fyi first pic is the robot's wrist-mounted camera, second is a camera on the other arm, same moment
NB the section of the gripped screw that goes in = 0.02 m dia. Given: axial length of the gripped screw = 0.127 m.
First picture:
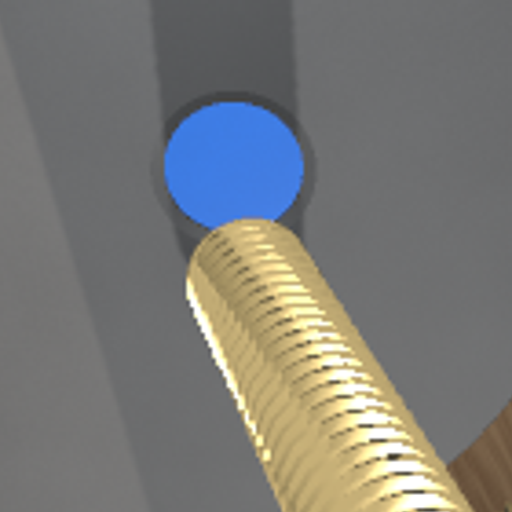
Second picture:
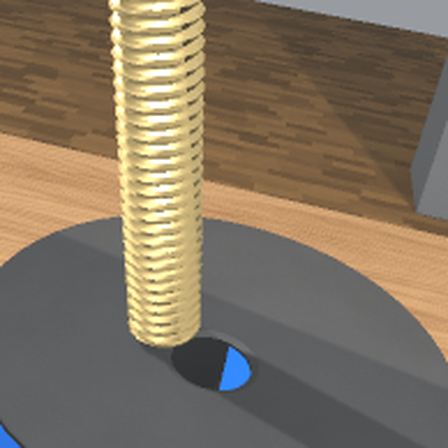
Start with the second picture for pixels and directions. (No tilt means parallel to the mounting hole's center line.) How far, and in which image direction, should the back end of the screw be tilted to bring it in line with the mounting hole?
8° to the right
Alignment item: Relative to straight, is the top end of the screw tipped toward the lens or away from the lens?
The top end is tipped 9° toward the lens.
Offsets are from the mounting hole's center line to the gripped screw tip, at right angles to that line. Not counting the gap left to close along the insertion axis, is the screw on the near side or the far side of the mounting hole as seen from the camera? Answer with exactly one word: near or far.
far
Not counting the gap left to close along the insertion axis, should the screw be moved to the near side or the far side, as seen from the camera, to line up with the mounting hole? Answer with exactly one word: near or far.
near
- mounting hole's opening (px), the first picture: (234, 171)
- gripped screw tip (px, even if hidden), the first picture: (247, 273)
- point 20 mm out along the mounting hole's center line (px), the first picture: (235, 216)
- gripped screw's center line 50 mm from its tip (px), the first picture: (334, 437)
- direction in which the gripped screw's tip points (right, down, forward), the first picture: [-0.33, -0.47, 0.82]
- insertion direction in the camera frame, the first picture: [-0.14, -0.44, 0.89]
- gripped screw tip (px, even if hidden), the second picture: (164, 323)
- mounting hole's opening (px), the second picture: (211, 359)
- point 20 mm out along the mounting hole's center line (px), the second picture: (225, 297)
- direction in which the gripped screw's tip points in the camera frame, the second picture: [0.04, 0.82, 0.56]
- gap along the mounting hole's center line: 3.9 mm
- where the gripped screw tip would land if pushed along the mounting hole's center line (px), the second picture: (162, 334)
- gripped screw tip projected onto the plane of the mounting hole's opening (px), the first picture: (246, 263)
